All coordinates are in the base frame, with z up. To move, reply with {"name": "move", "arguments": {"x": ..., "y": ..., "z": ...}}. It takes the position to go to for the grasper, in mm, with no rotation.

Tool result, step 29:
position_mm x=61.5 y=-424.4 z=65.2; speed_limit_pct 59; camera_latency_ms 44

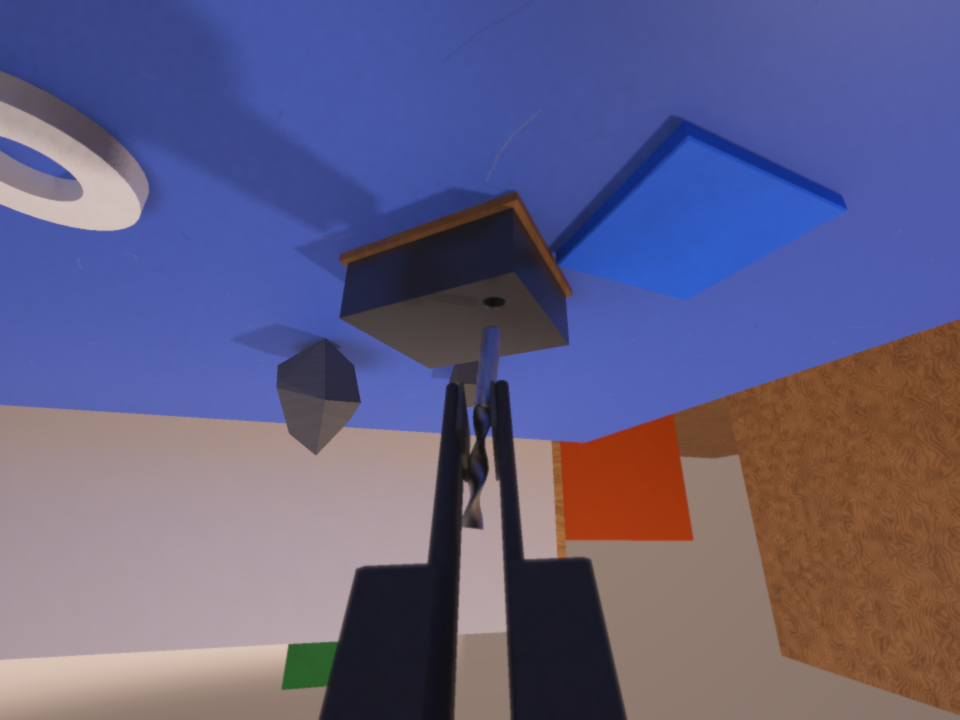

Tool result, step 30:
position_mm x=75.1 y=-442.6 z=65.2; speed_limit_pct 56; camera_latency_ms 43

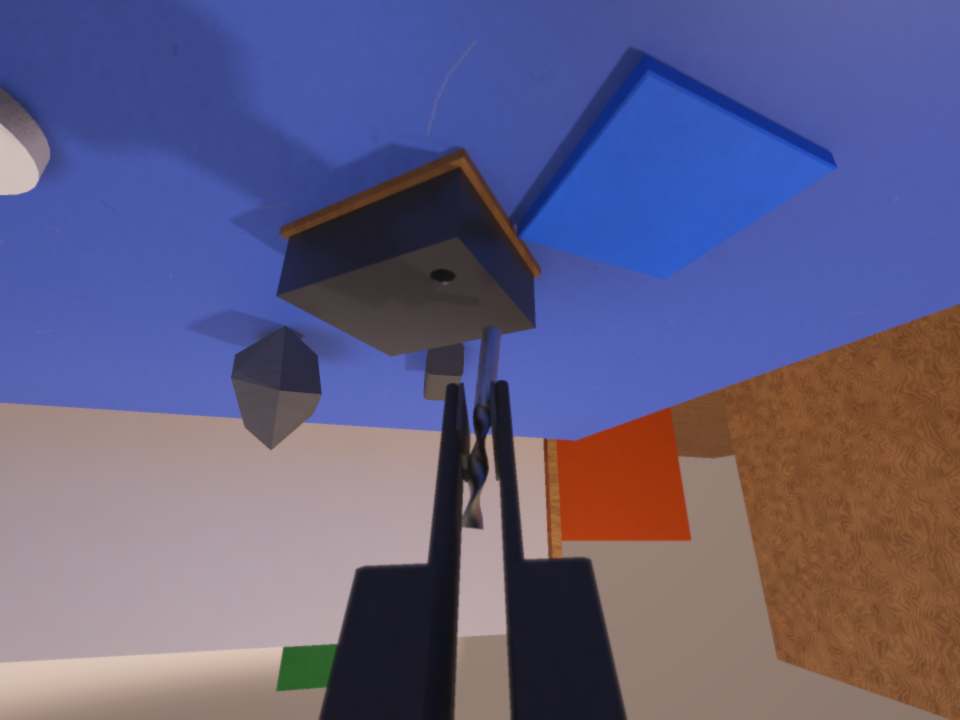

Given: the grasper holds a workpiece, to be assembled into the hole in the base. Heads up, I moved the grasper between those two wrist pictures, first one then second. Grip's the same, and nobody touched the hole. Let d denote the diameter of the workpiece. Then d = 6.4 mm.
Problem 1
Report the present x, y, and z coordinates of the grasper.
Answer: x=75.1 y=-442.6 z=65.2
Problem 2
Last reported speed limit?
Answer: 56%
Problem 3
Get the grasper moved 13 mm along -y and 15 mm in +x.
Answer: {"name": "move", "arguments": {"x": 90.1, "y": -455.6, "z": 65.2}}
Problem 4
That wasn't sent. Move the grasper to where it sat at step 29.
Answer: {"name": "move", "arguments": {"x": 61.5, "y": -424.4, "z": 65.2}}
